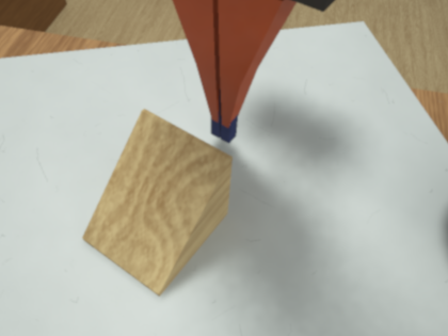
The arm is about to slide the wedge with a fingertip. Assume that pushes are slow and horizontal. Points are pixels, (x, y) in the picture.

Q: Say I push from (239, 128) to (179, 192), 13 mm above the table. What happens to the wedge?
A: It slides along with almost no turn.
